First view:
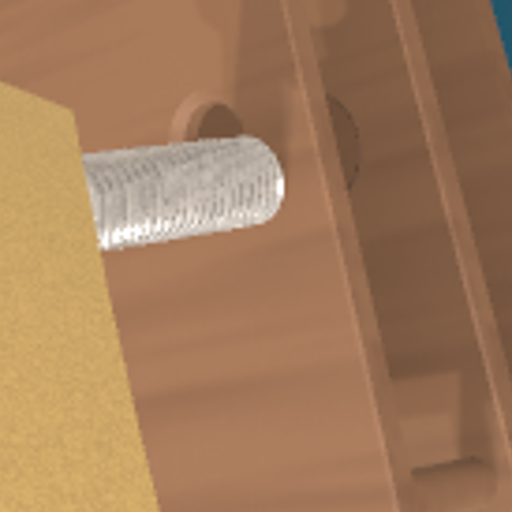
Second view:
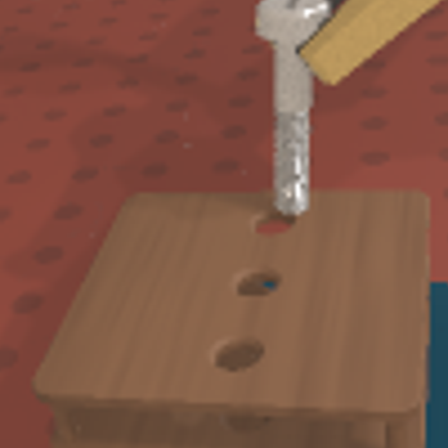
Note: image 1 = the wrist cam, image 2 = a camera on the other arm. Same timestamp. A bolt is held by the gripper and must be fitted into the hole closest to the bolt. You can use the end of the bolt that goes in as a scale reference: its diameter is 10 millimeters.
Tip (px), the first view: [252, 179]
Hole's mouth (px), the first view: [206, 148]
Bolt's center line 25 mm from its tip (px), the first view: [107, 200]
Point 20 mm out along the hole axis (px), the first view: [83, 151]
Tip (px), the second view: [292, 206]
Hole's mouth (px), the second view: [272, 221]
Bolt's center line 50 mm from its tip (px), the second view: [292, 43]
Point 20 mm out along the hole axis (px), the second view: [265, 162]
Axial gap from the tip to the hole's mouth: 0.6 mm
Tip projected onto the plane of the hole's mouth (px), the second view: [292, 208]
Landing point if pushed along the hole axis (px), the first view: [256, 179]

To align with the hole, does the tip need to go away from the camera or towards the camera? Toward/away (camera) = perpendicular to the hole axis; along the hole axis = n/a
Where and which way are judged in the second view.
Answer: Towards

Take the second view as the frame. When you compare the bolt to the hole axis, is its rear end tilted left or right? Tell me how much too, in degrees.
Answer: Right, 5.0°

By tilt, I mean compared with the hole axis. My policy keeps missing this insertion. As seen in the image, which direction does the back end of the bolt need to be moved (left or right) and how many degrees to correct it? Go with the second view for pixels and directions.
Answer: Left, 5.0 degrees

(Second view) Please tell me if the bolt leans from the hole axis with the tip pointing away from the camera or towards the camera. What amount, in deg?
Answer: Towards, 3.5°
